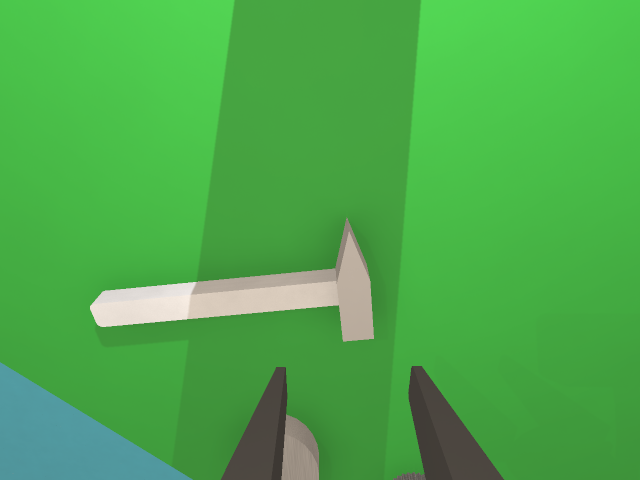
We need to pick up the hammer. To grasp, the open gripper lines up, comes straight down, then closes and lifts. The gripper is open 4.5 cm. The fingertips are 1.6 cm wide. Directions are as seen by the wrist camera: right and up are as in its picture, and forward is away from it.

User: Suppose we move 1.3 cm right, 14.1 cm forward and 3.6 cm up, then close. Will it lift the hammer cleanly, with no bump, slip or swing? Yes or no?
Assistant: Yes

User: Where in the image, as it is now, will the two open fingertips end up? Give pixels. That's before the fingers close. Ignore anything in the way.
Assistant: [321, 261] and [384, 261]

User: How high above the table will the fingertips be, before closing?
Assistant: 1.8 cm
